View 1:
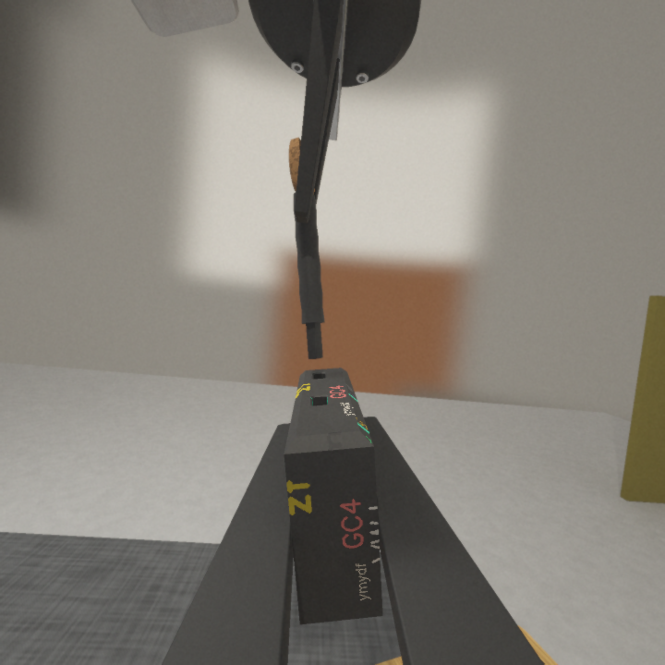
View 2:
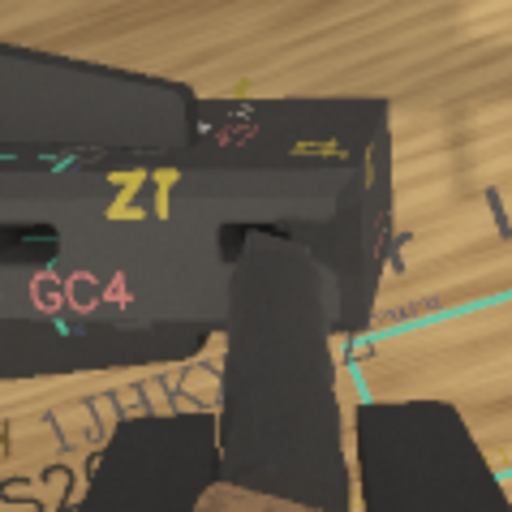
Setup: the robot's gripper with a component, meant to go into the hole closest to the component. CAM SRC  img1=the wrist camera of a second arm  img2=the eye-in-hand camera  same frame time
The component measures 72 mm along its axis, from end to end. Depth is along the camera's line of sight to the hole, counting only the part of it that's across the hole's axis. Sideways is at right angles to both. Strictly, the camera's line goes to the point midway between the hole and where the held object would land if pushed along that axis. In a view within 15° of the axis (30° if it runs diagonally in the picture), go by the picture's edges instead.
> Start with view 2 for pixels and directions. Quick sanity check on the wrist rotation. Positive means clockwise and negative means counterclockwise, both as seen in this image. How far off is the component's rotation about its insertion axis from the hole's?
20°
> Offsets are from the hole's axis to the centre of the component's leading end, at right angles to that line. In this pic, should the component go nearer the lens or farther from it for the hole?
Farther
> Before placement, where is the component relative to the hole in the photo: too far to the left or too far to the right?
It's too far to the right.
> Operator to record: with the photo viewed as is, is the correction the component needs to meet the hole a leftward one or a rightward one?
Leftward
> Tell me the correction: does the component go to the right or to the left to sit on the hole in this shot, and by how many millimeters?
To the left, 2 millimeters
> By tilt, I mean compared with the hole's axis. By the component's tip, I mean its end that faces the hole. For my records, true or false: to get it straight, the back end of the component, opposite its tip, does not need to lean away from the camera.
False
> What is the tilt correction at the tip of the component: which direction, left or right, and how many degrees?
Right, 8°
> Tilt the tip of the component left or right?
Right
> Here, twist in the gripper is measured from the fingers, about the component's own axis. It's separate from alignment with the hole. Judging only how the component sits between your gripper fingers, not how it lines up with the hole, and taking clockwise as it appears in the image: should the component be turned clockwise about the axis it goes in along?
No
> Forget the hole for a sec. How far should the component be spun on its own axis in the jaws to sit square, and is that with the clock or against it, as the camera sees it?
20 degrees against the clock
